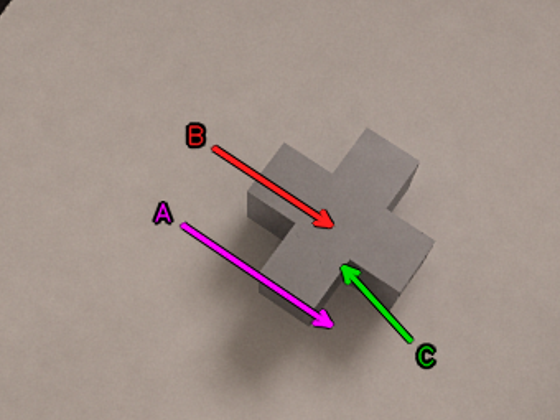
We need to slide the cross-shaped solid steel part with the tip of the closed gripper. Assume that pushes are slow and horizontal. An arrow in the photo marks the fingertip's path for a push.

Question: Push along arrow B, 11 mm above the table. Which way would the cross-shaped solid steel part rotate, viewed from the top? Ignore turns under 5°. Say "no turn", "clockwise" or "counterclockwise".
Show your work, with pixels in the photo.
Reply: The push goes from [214, 148] to [330, 224].
In the photo, it goes mostly right.
The center of mass is at [337, 228].
The push's line passes through the center of mass.
Pushing right, through the center of mass, slides it with almost no turn.
Answer: no turn
